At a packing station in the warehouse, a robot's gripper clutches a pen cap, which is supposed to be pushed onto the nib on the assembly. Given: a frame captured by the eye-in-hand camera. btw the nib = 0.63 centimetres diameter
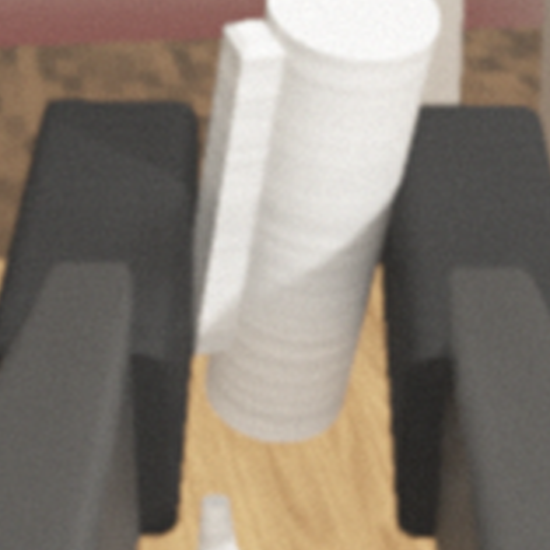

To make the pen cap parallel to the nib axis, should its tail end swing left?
Yes

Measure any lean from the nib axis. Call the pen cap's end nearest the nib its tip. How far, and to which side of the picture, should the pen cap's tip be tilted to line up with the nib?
7.8° to the right

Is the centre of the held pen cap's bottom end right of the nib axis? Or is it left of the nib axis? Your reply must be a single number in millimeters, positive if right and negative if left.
4.1

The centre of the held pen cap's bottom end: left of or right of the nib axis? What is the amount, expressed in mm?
Right, 4.1 mm

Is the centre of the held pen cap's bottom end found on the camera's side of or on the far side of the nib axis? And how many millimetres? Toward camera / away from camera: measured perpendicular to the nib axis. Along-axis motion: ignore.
Far side, 0.6 mm

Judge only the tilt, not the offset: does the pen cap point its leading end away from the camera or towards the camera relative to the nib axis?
Away

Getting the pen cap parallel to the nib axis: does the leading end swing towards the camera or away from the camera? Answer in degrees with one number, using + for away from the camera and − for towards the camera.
-23.3

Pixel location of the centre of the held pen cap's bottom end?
x=274, y=391

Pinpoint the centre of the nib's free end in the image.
x=215, y=501

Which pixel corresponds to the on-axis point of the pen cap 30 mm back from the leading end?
x=347, y=41

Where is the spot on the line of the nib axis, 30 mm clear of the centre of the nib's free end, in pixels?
x=207, y=84

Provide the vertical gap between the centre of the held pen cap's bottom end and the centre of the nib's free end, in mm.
8.1 mm

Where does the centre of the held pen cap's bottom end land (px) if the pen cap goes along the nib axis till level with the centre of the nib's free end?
x=274, y=496
